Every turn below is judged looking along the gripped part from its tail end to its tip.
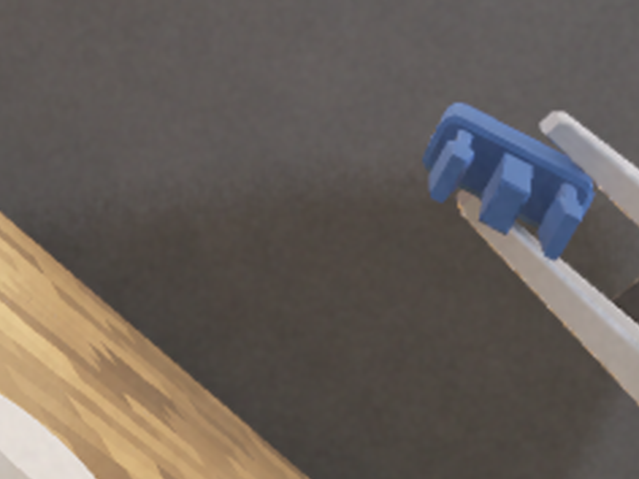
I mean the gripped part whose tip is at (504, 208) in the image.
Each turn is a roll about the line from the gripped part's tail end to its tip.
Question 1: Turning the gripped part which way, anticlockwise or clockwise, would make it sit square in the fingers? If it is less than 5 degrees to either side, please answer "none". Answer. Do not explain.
Anticlockwise
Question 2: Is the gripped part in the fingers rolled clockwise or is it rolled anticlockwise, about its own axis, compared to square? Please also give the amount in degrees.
20 degrees clockwise
